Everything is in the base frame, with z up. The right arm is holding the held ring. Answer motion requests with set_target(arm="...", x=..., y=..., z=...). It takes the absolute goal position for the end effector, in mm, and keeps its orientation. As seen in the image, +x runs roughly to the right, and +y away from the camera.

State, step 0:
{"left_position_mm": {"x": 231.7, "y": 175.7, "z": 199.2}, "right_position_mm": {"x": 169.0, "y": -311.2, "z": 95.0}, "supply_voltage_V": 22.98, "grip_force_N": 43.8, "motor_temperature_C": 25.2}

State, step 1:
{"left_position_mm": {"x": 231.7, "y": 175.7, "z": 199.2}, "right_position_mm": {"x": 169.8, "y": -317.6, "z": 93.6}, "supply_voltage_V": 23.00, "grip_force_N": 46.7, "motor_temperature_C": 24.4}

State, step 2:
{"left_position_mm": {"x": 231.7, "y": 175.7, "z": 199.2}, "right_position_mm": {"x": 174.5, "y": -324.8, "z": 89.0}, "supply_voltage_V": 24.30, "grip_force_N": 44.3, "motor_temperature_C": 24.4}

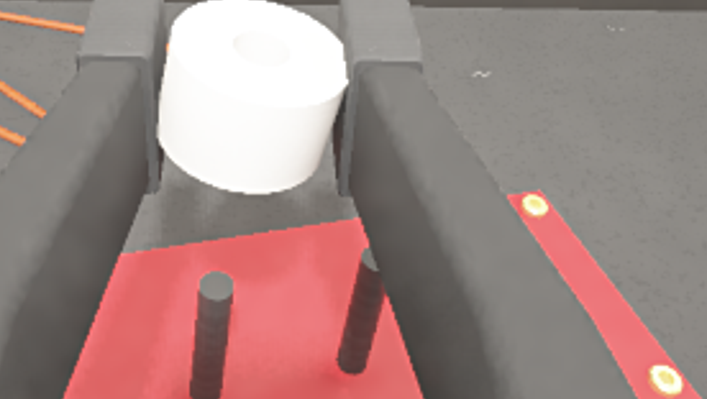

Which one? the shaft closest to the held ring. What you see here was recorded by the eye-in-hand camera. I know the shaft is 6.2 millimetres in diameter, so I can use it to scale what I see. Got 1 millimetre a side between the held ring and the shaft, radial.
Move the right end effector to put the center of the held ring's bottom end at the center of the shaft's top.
set_target(arm="right", x=173.4, y=-322.7, z=52.8)
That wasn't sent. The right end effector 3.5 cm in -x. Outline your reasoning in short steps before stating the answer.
Now at {"x": 174.5, "y": -324.8, "z": 89.0}
Move by {"x": -35.0, "y": 0.0, "z": 0.0}
x: 174.5 - 35.0 = 139.5
y: -324.8 + 0.0 = -324.8
z: 89.0 + 0.0 = 89.0
Final answer: set_target(arm="right", x=139.5, y=-324.8, z=89.0)
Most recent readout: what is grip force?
44.3 N
